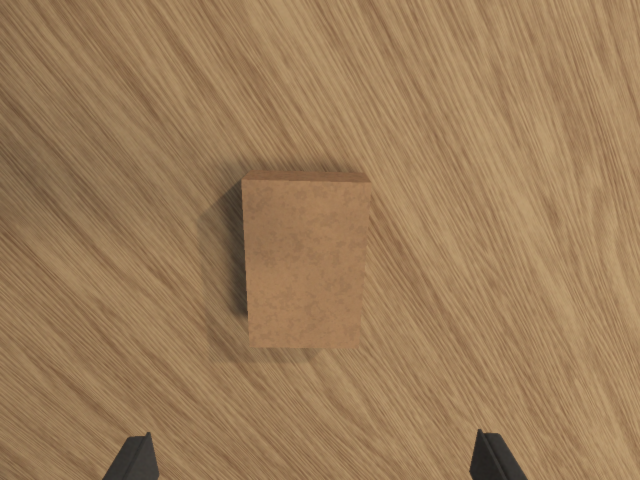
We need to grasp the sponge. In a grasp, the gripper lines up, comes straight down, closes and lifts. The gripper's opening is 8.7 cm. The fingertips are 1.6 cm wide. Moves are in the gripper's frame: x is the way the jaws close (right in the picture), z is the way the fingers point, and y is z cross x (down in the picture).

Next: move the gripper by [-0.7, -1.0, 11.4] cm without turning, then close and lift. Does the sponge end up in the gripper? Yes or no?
Yes

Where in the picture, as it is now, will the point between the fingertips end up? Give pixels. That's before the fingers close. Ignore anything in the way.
[302, 255]
